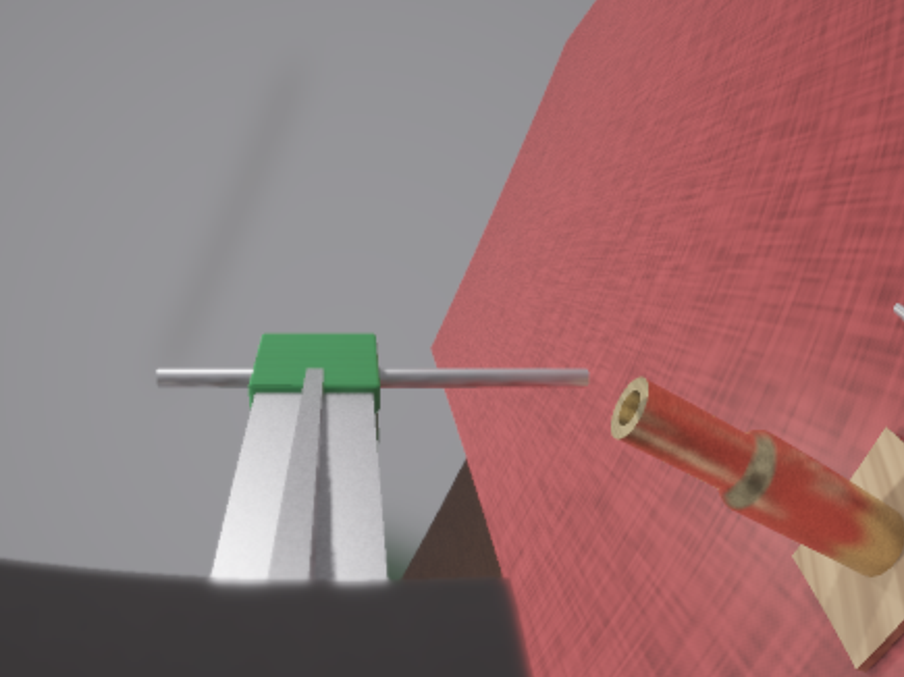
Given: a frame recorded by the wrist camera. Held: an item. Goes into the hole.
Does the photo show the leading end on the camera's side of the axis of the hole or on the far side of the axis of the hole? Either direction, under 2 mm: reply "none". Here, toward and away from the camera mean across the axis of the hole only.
far side

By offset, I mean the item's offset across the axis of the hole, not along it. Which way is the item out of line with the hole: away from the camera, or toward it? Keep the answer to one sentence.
It is out of line away from the camera.

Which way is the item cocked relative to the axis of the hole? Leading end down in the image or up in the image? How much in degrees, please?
24° up

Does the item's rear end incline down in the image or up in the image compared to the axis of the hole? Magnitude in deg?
24° down

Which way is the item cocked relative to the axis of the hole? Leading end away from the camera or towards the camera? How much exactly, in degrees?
5° away
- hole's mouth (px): [629, 407]
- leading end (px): [585, 377]
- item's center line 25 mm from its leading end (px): [476, 378]
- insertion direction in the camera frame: [0.91, 0.41, -0.01]
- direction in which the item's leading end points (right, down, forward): [1.00, 0.00, 0.00]
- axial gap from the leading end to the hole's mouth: 10.3 mm
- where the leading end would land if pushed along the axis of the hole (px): [623, 396]
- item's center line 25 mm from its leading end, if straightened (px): [485, 329]
